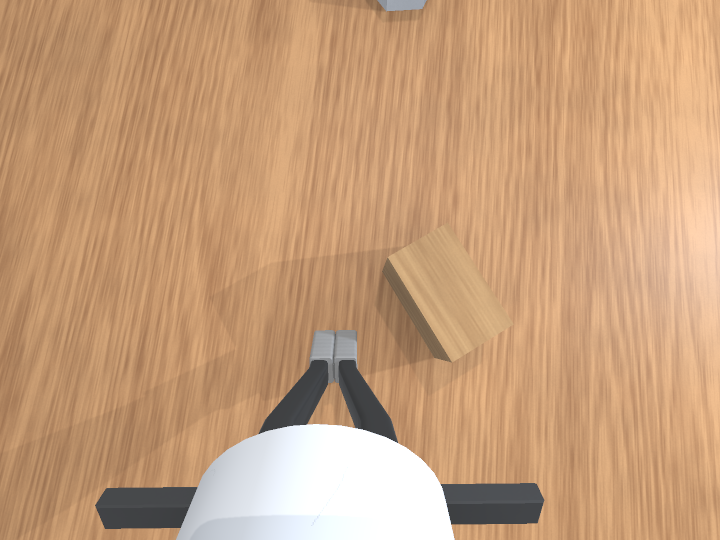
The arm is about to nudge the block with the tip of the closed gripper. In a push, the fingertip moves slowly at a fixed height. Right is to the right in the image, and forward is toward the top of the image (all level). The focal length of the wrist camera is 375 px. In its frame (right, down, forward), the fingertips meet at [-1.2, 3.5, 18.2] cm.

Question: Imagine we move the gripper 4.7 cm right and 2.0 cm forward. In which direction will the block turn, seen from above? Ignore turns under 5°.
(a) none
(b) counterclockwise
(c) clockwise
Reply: a

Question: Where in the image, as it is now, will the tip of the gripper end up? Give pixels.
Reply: [430, 300]

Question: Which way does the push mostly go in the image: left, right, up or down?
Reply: right
